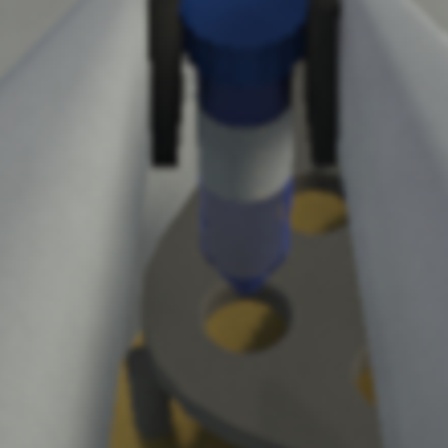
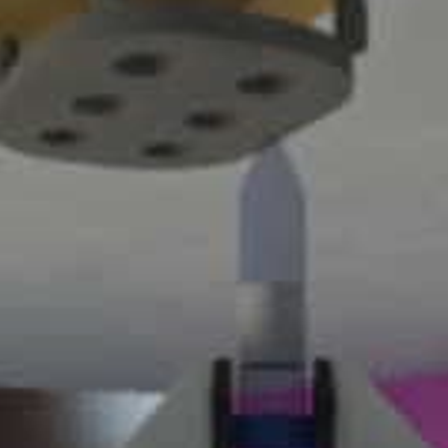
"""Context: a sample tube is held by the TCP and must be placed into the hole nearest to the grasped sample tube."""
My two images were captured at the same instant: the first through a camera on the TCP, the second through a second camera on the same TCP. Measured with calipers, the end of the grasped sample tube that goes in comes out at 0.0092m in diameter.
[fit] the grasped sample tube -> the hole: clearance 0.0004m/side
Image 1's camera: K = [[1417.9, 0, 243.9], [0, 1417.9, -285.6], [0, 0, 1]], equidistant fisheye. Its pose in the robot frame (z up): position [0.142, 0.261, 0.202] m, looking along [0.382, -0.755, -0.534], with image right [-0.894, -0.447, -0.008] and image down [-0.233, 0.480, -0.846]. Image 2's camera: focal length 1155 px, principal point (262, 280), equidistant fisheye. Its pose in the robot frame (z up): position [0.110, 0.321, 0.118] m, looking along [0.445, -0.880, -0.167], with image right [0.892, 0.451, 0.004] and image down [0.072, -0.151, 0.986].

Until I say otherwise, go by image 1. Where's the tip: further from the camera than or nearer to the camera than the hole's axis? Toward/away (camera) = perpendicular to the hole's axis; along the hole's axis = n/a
nearer

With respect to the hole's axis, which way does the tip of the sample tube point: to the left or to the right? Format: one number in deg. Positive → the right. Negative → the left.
0

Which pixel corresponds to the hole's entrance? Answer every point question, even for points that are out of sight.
(246, 315)

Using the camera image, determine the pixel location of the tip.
(245, 286)

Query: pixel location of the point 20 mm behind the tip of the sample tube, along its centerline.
(244, 175)

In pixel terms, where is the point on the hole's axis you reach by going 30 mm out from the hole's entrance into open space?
(244, 150)

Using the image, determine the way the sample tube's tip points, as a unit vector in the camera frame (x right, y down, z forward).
[0.00, 0.84, 0.54]

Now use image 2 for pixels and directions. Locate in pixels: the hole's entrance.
(271, 86)

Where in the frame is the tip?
(272, 137)

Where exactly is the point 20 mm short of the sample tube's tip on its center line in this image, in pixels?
(272, 276)

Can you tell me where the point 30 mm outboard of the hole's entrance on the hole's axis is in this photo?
(272, 290)

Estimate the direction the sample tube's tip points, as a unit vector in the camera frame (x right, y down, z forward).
[0.00, -0.99, 0.17]

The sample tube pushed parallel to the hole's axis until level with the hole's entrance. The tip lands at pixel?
(271, 82)

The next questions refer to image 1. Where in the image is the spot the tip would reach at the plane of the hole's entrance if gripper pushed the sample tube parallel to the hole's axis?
(246, 327)
